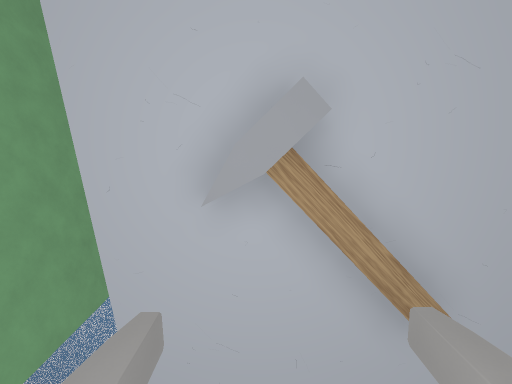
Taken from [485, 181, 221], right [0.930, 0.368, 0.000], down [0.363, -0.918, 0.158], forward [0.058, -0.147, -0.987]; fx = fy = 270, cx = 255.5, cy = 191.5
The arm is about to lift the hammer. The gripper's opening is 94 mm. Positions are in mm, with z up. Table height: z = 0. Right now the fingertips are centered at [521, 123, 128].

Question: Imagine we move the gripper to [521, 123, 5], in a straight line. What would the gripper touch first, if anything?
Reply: The hammer
